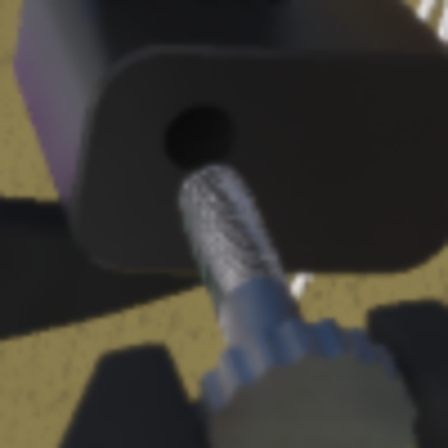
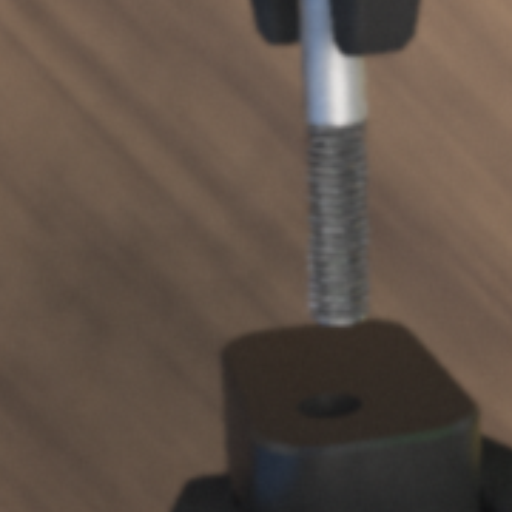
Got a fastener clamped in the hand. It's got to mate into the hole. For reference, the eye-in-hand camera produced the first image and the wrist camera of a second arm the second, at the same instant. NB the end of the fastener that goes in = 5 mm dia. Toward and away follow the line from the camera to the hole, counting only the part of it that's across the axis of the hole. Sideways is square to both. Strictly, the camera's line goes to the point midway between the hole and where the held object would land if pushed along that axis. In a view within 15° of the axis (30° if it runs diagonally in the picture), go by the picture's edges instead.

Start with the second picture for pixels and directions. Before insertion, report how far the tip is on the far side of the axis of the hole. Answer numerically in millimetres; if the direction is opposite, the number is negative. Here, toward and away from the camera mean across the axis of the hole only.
-0.6
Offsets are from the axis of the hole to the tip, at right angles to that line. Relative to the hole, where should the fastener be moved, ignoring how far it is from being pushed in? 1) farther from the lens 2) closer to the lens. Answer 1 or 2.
1
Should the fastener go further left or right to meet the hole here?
left
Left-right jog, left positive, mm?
1.0 mm
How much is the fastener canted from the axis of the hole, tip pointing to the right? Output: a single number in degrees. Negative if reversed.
-1
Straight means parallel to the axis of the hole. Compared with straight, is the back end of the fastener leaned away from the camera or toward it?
Toward the camera
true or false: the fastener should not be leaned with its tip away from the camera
true
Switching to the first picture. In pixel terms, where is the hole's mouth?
(199,138)
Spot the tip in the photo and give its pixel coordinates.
(213,196)
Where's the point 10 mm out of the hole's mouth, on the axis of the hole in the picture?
(233,197)
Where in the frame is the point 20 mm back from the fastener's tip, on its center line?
(269,342)
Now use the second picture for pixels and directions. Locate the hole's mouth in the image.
(329,405)
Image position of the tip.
(339,314)
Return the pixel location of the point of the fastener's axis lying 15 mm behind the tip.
(335,133)
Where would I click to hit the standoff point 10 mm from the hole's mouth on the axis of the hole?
(325,291)
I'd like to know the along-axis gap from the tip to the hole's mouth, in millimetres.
8.2
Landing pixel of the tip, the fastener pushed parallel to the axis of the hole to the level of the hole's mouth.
(342,407)
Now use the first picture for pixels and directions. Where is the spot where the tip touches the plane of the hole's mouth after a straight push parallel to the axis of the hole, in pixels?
(187,148)
